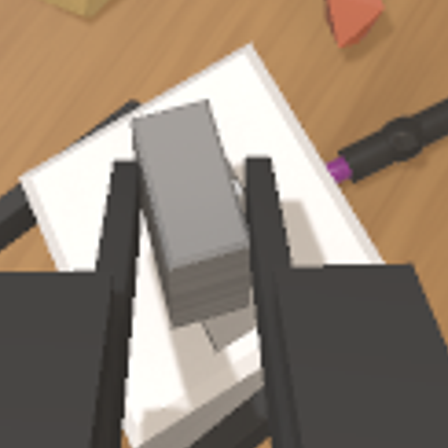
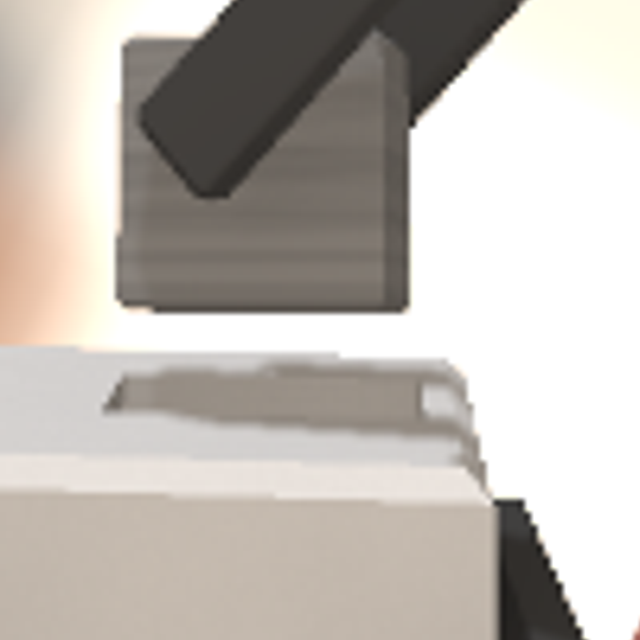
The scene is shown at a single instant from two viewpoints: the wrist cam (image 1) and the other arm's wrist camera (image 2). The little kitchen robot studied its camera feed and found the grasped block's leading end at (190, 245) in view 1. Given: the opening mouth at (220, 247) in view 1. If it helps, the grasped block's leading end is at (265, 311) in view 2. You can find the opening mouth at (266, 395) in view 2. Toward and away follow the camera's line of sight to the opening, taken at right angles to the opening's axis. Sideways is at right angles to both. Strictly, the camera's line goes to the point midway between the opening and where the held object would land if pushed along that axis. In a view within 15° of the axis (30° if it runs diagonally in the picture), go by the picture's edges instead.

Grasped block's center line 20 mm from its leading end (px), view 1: (189, 179)
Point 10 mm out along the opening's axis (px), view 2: (267, 264)
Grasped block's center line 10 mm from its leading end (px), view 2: (266, 178)
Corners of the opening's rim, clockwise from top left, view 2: (123, 373), (420, 380), (425, 420), (101, 411)
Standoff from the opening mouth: 7.0 mm
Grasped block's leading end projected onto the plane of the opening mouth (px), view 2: (265, 405)
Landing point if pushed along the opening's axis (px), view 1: (199, 260)
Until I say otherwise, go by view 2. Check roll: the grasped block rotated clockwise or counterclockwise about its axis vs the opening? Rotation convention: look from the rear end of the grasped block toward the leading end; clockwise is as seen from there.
Clockwise
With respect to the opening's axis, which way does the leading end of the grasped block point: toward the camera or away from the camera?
Toward
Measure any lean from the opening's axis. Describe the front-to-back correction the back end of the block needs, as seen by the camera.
Leaning toward the camera
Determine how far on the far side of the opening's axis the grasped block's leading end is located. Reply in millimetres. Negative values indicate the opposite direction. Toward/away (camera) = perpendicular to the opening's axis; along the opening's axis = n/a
-3.5
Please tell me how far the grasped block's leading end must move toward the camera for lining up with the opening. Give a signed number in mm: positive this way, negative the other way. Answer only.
-3.5
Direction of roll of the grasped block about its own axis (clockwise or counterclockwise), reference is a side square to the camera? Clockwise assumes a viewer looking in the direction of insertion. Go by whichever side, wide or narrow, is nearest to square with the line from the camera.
Clockwise
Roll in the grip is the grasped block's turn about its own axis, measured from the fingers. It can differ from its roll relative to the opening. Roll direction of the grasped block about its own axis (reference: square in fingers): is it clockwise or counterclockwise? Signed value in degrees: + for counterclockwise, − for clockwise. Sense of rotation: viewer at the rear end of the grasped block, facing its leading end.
+14.5
